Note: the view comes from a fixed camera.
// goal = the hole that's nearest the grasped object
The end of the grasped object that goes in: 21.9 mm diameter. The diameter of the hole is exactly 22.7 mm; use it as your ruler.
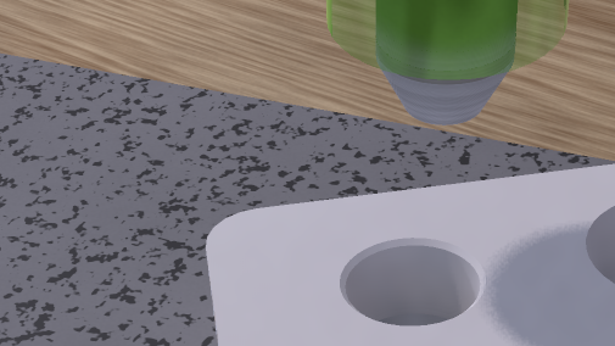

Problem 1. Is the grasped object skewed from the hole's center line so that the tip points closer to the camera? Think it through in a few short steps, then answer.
Tip at [443, 103]
10 mm back along its center line: [445, 49]
If it were straight, that would be at [443, 48]
The difference has a component of 1.2 px closer to the camera
At about 3.07 px/mm, that's 1.2 / 3.07 = 0.4 mm
Its top leans asin(0.4 / 10) = 2° that way, so its tip points farther from the camera
Final answer: no
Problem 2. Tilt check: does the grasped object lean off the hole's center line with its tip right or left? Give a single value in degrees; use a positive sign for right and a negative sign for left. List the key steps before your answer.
Tip at [443, 103]
10 mm back along its center line: [445, 49]
If it were straight, that would be at [443, 48]
The difference has a component of 2.0 px right
At about 6.33 px/mm, that's 2.0 / 6.33 = 0.3 mm
Its top leans asin(0.3 / 10) = 2° that way, so its tip points left
Final answer: -2
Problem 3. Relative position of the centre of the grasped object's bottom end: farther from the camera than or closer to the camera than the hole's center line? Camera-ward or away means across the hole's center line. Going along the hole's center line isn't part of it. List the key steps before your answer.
Tip at [443, 103], hole at [412, 280]
Gap along the axis ≈ 27.9 mm
Pushed straight in, it lands at [444, 242]
Its miss has a component of 37.2 px farther from the camera
Scale that way ≈ 3.47 px/mm
Offset = 37.2 / 3.47 = 10.7 mm
Final answer: farther
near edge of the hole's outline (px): [412, 322]
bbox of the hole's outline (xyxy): [345, 241, 479, 322]
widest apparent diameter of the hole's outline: 135 px
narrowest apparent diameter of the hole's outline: 81 px
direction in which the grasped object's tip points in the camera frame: [0.04, 0.76, 0.65]
